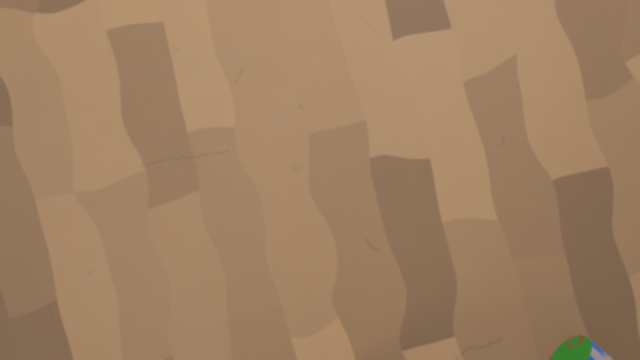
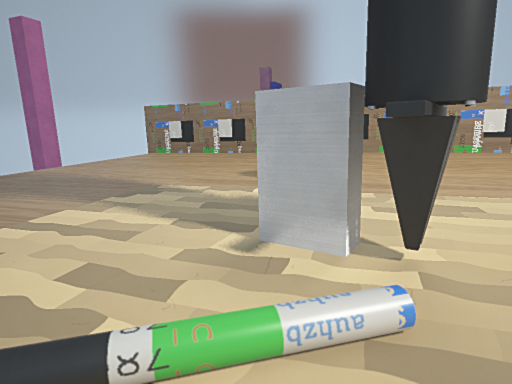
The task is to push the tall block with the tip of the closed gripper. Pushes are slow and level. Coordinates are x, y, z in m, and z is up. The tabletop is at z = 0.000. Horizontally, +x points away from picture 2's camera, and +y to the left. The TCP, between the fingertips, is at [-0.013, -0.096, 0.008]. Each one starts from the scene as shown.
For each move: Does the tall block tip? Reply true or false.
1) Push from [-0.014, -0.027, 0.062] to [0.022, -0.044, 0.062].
true
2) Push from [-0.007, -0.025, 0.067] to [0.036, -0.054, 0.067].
true
